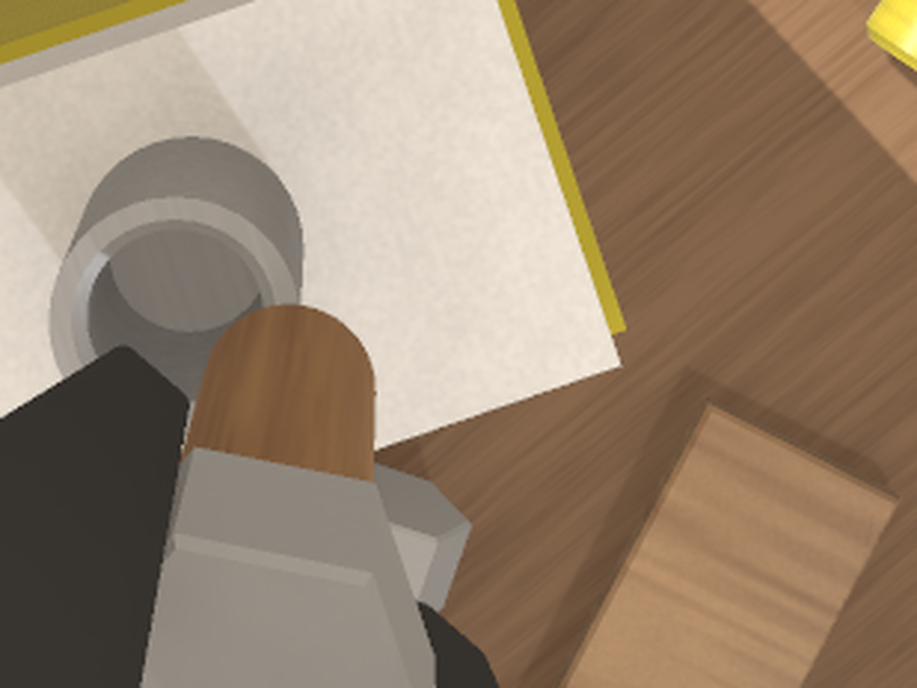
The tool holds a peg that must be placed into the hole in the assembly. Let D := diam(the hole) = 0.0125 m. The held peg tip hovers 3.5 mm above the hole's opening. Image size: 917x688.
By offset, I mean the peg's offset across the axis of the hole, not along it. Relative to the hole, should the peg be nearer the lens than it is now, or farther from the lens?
Nearer
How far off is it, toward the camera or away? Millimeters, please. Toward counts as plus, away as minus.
-2 mm
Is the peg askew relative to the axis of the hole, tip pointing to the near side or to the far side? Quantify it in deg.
1.3° to the far side
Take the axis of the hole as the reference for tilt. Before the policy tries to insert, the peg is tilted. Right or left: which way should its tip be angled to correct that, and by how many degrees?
Left, 1.9 degrees
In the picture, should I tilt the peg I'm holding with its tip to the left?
Yes
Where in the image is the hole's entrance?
[174, 321]
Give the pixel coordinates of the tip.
[289, 390]
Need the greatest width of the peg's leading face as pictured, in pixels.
174
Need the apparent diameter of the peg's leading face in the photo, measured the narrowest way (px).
171
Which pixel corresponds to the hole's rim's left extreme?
[86, 309]
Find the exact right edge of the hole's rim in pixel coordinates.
[262, 332]
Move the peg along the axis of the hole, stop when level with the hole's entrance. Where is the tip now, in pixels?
[290, 371]
